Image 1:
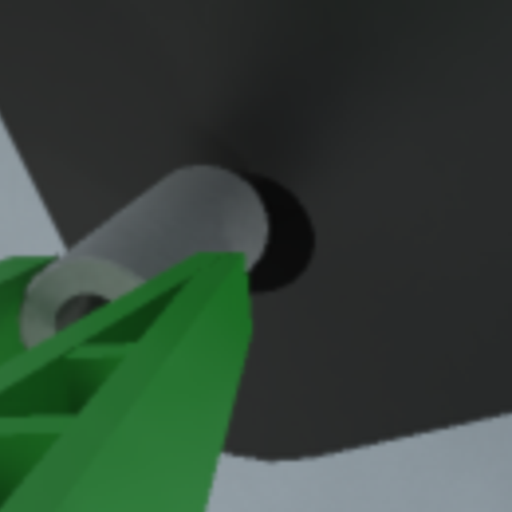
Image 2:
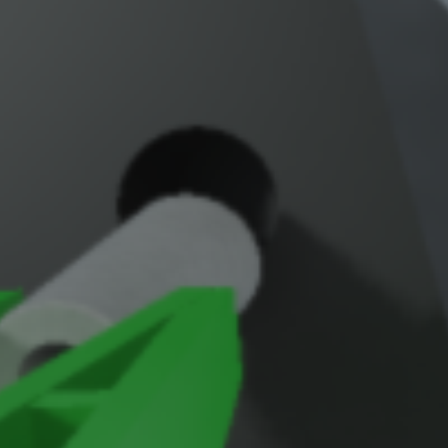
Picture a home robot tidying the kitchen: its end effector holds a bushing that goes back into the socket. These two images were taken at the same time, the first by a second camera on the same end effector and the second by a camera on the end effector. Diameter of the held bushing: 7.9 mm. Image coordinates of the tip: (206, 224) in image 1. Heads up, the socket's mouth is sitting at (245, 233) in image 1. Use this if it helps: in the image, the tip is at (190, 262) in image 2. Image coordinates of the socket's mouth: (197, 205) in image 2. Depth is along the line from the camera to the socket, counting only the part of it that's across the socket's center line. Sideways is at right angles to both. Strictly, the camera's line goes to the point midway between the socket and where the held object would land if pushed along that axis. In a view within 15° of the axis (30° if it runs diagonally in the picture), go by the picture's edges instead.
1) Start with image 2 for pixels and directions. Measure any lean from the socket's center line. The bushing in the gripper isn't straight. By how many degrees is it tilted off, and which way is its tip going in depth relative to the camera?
3°, tip toward the camera
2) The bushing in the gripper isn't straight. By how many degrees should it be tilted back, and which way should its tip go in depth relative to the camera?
3°, tip away from the camera
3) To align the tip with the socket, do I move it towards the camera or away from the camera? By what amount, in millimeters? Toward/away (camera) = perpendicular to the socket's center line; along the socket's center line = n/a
Away, 0.5 mm
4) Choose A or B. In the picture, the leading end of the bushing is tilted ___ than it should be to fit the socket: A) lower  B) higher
B
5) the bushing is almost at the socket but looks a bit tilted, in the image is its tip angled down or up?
its tip is angled up.
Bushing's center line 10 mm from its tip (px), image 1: (157, 267)
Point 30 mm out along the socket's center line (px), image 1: (94, 491)
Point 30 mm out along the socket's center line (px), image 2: (19, 218)
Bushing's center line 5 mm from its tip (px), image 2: (164, 286)
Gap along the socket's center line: 4.8 mm
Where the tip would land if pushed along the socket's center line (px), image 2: (212, 258)
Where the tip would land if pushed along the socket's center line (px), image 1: (226, 191)
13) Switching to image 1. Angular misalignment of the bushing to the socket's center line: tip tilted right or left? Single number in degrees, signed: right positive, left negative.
6
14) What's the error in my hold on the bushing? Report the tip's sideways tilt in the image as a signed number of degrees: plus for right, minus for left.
6°
